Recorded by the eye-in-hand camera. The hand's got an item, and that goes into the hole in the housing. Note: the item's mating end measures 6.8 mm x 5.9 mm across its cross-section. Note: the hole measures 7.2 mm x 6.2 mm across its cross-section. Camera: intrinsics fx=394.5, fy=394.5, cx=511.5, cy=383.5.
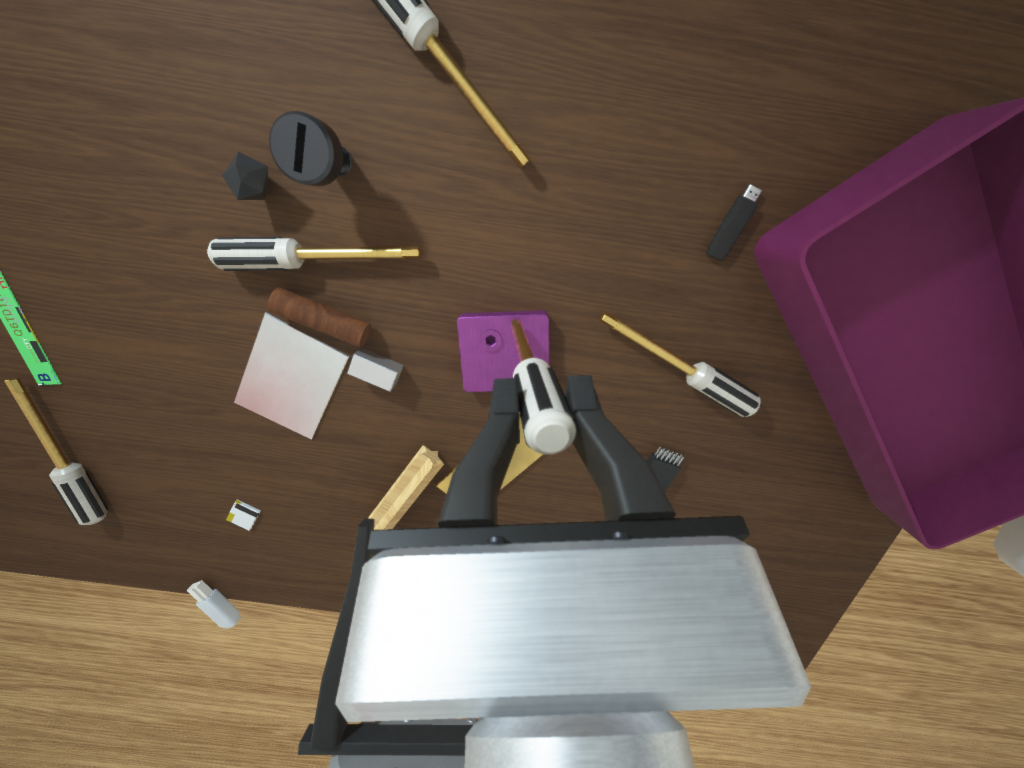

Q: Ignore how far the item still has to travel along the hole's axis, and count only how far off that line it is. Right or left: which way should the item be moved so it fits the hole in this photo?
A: left
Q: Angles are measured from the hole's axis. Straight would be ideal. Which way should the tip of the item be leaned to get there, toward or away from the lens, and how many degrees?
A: Away from the lens, 3°
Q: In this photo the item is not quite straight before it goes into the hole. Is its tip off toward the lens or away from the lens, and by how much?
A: Toward the lens, 3°
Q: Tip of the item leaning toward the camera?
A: Yes
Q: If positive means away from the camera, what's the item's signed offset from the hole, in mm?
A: -14.8 mm
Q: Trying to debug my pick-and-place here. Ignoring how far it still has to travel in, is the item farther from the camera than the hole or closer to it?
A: Closer
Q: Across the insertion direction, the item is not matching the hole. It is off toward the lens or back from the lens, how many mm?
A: Toward the lens, 14.8 mm.
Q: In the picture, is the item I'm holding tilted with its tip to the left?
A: Yes
